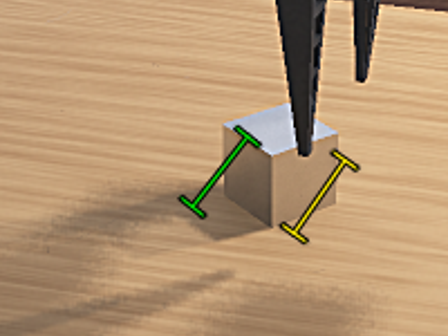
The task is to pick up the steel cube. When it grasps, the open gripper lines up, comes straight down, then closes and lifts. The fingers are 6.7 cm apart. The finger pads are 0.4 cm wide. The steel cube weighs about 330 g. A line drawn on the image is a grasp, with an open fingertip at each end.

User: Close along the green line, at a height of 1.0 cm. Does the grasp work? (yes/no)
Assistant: no
